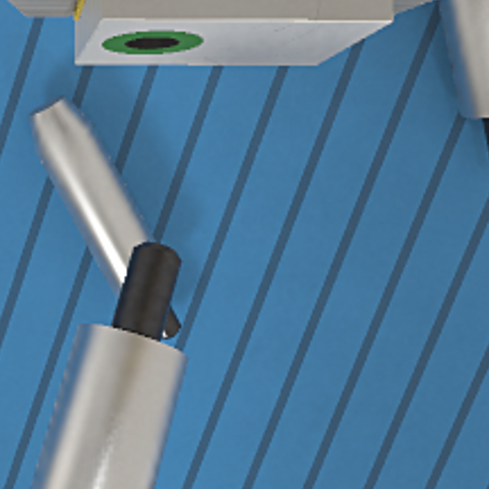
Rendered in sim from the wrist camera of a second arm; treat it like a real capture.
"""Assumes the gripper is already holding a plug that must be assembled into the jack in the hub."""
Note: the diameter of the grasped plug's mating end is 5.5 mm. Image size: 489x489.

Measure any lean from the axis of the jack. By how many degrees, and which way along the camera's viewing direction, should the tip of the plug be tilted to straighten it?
13° toward the camera
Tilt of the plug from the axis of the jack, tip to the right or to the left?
right
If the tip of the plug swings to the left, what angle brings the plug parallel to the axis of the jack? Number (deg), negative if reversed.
16
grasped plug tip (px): (159, 248)
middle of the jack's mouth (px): (152, 43)
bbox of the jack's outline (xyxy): [124, 36, 179, 49]
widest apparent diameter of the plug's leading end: 35 px
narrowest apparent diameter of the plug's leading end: 9 px
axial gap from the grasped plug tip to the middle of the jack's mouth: 23.5 mm
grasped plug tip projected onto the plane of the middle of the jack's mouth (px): (156, 40)
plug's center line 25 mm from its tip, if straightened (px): (162, 478)
